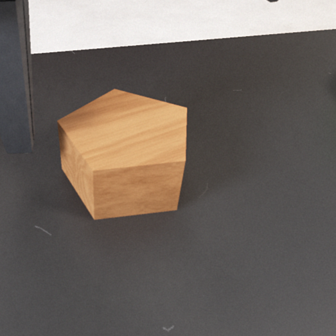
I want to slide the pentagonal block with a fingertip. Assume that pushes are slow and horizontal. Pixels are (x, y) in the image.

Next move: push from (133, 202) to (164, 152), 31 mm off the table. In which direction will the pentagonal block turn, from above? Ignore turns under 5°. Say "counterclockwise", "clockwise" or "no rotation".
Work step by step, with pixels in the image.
In the image, it goes mostly up.
The center of mass is at (125, 152). Projected to the push's height, it's at (126, 134).
The push's line passes right of the center of mass.
Pushing up, right of the center of mass, turns it counterclockwise.
Answer: counterclockwise
